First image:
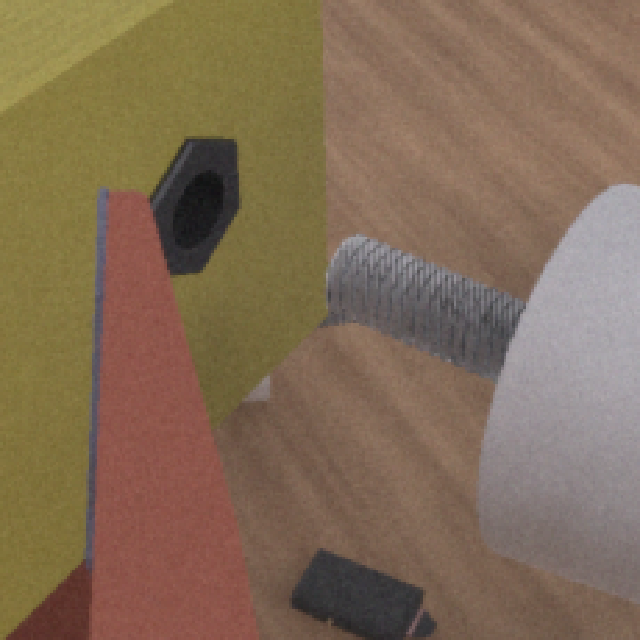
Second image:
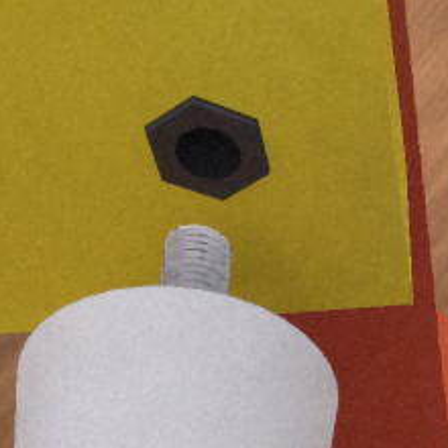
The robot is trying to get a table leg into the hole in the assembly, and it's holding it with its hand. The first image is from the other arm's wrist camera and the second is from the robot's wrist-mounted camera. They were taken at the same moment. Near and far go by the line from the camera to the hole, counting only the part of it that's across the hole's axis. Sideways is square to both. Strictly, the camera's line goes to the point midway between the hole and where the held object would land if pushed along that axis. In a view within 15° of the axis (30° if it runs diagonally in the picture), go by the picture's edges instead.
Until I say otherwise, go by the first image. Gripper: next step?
It's lined up and straight, so guide it straight in.
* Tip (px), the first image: (344, 271)
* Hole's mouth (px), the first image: (198, 209)
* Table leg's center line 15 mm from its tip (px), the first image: (484, 330)
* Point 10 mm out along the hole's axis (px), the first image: (278, 243)
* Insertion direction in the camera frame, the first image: [-0.81, -0.25, 0.53]
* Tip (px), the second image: (198, 247)
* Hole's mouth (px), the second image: (208, 154)
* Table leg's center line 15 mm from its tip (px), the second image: (189, 338)
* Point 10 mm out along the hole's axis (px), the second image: (203, 205)
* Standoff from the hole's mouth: 17.8 mm
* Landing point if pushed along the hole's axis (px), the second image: (208, 154)
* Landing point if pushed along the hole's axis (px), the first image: (198, 209)
